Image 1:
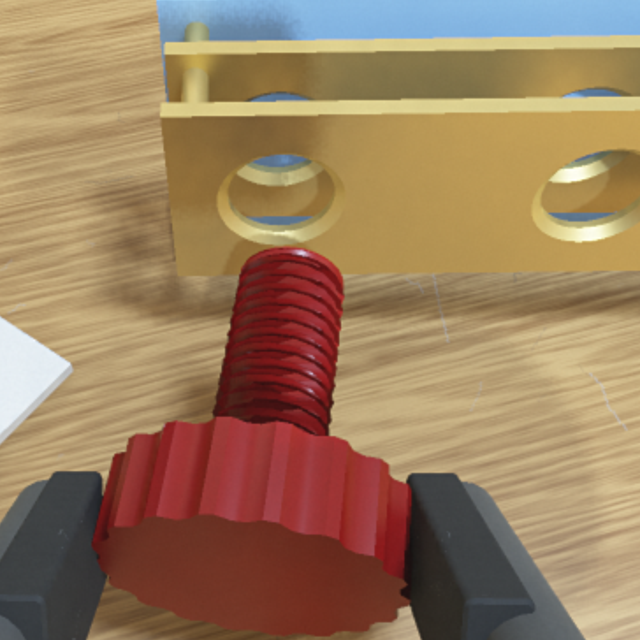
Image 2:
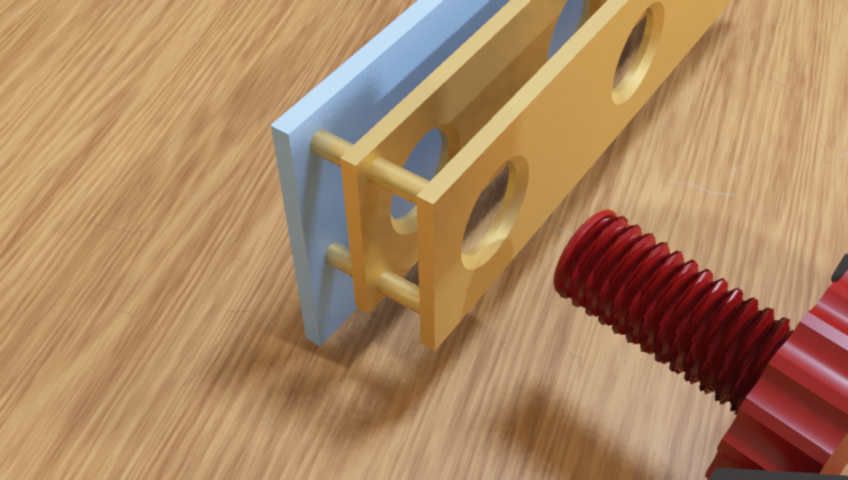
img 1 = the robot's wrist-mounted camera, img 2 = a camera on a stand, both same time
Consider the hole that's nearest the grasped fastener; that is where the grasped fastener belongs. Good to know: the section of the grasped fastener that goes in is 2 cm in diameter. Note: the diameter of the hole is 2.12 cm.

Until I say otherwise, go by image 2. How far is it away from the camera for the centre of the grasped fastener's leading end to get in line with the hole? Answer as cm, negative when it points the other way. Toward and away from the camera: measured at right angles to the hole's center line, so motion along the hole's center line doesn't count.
-0.13
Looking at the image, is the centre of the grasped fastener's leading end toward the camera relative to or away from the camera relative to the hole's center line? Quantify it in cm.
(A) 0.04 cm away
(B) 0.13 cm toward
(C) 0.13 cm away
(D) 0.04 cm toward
C
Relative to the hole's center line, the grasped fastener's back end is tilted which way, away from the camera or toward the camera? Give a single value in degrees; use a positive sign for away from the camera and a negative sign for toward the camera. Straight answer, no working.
-5
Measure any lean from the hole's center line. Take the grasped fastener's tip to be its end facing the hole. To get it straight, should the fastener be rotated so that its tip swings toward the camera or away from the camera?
Toward the camera
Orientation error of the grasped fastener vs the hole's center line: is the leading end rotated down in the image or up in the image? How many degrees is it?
Up, 7°
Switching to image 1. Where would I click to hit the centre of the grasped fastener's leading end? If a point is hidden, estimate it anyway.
(292, 279)
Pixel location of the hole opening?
(281, 201)
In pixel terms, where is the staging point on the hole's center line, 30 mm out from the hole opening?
(286, 326)
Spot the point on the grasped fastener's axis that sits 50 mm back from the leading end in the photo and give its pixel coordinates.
(255, 529)
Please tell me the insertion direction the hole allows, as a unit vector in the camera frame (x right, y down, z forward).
[0.00, -0.84, 0.54]
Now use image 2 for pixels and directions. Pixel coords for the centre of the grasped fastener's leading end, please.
(582, 250)
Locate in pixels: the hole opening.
(496, 213)
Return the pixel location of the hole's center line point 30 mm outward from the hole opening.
(630, 278)
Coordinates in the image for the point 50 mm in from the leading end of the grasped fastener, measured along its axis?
(814, 400)
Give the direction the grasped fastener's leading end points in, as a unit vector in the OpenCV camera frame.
[-0.72, -0.51, 0.47]
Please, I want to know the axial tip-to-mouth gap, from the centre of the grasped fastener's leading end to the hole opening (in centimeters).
1.90 cm
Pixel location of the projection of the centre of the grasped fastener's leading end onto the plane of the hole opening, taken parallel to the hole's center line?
(499, 210)
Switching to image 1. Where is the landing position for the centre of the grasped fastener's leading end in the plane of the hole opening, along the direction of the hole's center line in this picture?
(288, 203)
